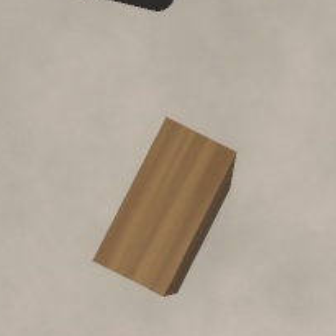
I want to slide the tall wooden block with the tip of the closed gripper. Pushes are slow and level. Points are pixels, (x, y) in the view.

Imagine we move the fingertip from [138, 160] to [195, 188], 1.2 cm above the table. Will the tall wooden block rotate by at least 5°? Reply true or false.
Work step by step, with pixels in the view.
In the view, it goes mostly right.
The center of mass is at [172, 218]. Projected to the push's height, it's at [177, 226].
The push's line passes above the center of mass.
Pushing right, above the center of mass, turns it clockwise.
Answer: true
